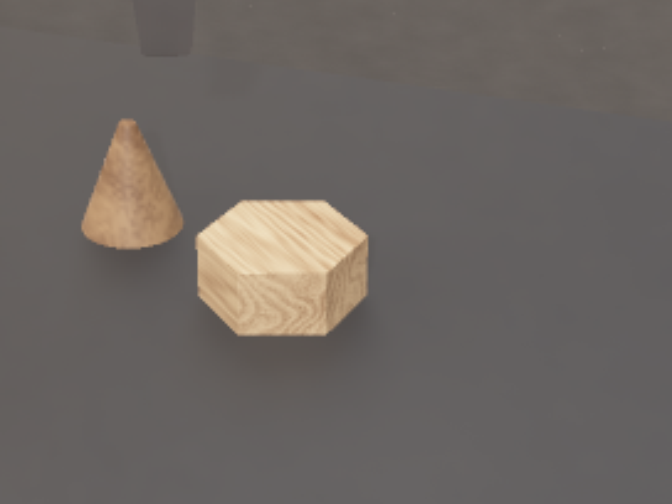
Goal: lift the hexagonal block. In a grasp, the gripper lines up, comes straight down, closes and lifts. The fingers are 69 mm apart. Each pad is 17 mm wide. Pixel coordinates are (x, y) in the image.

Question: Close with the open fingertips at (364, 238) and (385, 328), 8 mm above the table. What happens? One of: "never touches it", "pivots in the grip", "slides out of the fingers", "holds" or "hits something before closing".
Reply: slides out of the fingers
